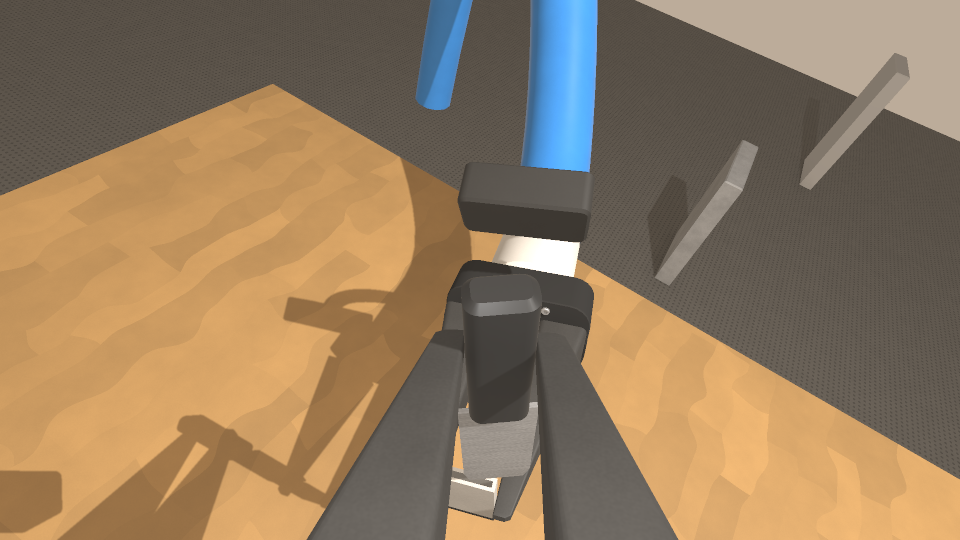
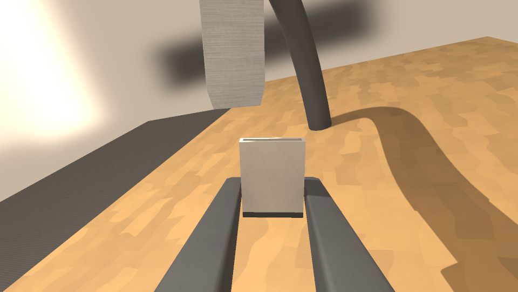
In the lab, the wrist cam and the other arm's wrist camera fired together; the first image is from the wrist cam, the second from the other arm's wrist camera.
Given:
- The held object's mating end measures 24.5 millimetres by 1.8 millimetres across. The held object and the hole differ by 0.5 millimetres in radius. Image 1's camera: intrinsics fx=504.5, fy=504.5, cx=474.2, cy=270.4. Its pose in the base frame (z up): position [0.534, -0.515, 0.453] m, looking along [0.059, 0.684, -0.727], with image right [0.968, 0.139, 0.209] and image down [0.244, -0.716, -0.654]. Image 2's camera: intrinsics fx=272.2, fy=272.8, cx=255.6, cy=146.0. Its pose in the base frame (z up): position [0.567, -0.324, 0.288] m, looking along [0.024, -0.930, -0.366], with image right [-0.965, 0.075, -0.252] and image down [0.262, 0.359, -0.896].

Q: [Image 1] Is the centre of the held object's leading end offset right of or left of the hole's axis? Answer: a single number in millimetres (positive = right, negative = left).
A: 13.5

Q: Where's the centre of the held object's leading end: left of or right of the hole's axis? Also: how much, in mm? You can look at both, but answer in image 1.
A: right, 13.5 mm

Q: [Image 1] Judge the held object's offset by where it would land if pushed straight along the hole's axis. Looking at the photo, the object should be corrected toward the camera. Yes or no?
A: No

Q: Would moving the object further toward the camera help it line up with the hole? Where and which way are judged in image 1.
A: No

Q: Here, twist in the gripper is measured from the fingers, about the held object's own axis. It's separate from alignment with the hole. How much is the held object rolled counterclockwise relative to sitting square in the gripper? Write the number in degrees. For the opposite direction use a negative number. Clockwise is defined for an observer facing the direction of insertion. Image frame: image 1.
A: 7.8

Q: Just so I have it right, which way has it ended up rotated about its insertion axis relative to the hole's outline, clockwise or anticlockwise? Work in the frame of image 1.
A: Anticlockwise

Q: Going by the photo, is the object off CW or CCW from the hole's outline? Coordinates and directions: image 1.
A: It's off 19.8° CCW.
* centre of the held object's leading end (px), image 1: [496, 476]
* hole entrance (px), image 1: [462, 476]
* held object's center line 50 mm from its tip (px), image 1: [497, 417]
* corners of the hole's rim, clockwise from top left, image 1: [433, 465], [493, 481], [491, 487], [431, 471]
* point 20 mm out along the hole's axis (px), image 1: [460, 457]
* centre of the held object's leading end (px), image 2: [237, 107]
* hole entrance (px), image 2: [272, 139]
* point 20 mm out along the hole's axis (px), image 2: [271, 93]
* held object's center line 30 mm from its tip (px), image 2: [233, 30]
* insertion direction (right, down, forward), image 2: [0.03, 0.94, 0.33]
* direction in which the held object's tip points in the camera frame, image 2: [0.03, 0.94, 0.33]
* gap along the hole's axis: 14.2 mm
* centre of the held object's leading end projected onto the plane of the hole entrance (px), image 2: [239, 139]
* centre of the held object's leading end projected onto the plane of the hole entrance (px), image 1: [496, 489]
